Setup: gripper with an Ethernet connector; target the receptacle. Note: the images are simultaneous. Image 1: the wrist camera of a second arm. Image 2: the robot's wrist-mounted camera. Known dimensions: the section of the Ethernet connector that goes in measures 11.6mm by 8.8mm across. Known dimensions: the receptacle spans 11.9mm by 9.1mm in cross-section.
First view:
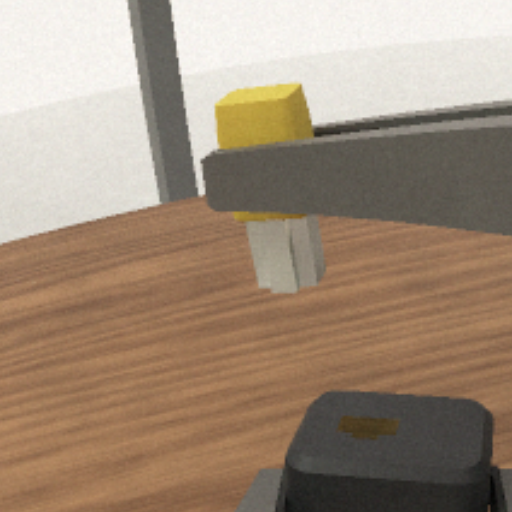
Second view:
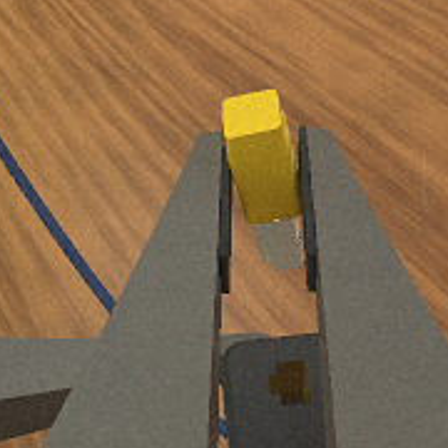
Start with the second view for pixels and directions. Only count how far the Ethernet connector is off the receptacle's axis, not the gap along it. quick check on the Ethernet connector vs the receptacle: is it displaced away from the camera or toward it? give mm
away from the camera, 14 mm

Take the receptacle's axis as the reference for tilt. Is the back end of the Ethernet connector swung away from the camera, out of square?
Yes

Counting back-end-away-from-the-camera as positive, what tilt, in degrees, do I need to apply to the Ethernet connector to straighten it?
-4 degrees

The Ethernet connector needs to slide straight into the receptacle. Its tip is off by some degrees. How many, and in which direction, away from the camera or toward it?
4 degrees, toward the camera.

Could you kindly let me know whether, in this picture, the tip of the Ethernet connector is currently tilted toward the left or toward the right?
The tip is tilted toward the right.

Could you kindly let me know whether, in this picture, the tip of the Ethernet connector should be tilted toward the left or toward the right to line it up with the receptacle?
The tip should be tilted toward the left.

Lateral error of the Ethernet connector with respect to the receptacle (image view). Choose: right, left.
Left

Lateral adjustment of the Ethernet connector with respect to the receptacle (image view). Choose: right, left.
Right

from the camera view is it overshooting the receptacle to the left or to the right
to the left
